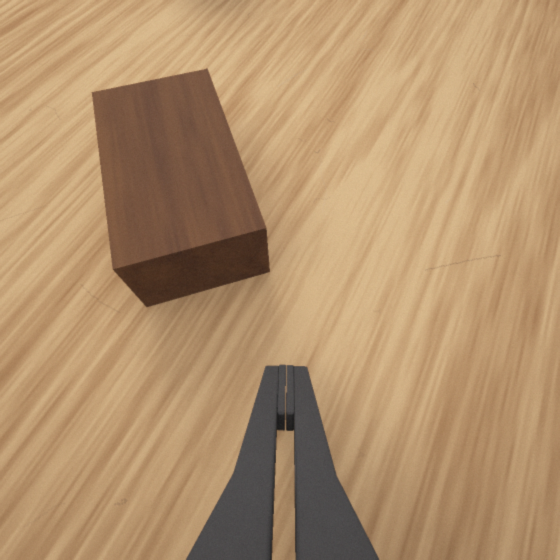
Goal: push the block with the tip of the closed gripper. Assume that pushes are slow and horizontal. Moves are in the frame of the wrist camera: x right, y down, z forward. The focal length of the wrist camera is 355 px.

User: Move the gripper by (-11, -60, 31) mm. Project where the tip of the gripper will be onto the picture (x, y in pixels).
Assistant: (260, 216)

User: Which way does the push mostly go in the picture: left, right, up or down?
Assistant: up

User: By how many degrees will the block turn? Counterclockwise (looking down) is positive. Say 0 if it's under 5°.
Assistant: 14
